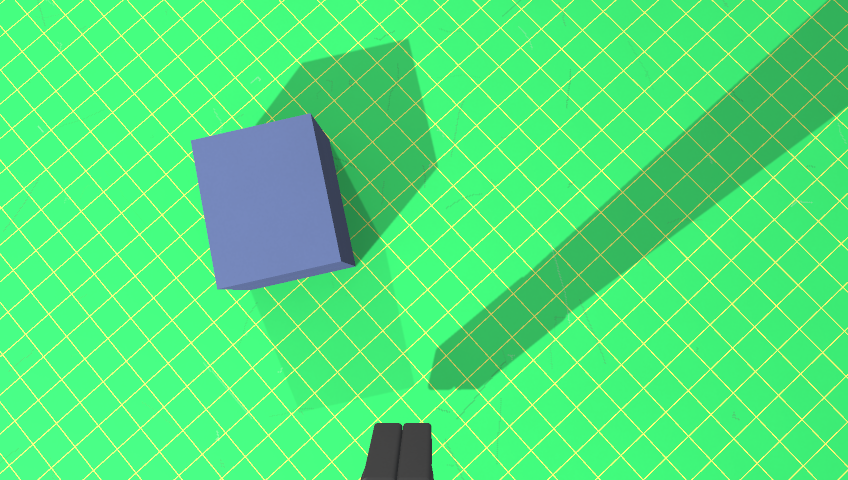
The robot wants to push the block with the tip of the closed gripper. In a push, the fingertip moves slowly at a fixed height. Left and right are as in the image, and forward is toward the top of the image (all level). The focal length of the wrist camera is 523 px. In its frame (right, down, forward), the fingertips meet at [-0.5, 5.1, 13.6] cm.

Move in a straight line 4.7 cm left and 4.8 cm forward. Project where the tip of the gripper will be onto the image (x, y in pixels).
[230, 252]

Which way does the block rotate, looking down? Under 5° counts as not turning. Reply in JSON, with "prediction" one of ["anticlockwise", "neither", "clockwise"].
{"prediction": "clockwise"}
